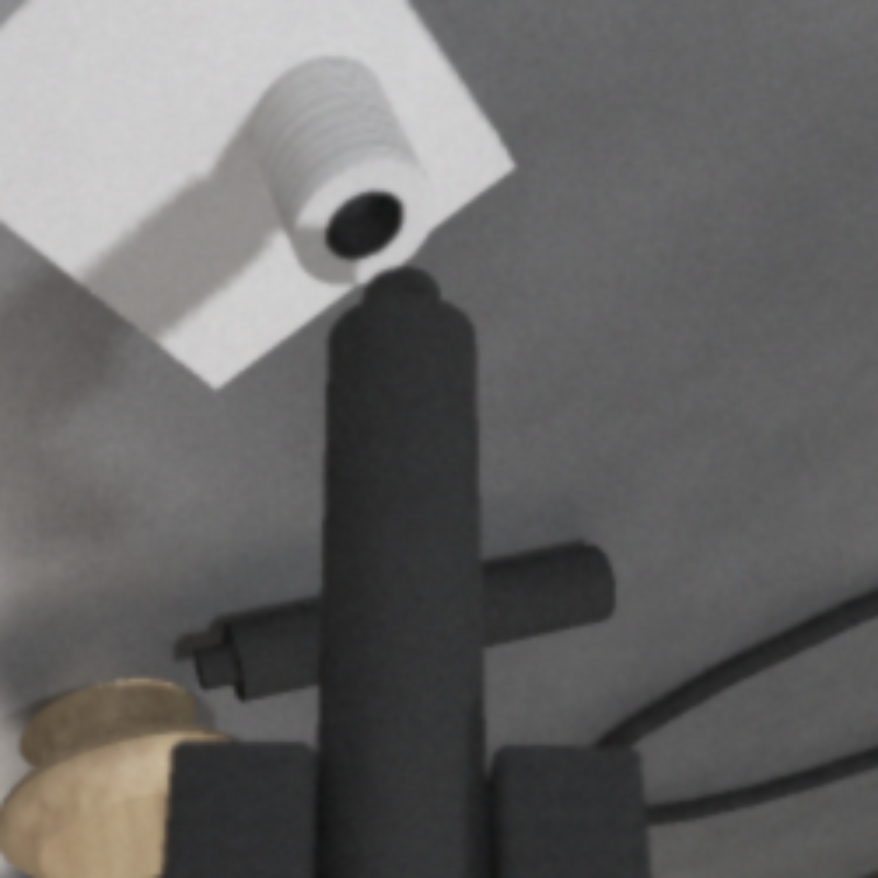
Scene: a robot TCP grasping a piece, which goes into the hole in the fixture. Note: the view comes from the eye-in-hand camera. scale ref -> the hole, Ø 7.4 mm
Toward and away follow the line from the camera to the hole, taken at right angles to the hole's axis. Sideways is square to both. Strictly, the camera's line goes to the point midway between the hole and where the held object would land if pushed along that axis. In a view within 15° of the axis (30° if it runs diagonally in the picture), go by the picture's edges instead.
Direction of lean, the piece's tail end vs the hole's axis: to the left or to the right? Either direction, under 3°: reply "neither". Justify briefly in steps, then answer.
Leading end at [401, 292]
30 mm back along its center line: [401, 607]
If it were straight, that would be at [532, 576]
The difference has a component of 131.9 px to the left
At about 13.41 px/mm, that's 131.9 / 13.41 = 9.8 mm
Its tail end leans asin(9.8 / 30) = 19° that way, so its leading end points to the right
=> Left
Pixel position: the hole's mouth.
[364, 226]
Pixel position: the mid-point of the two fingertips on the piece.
[402, 764]
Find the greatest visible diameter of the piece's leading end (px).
77
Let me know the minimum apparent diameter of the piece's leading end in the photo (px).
53
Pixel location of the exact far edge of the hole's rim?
[377, 253]
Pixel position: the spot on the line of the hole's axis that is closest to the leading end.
[400, 303]
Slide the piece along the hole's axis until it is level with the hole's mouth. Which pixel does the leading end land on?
[365, 214]
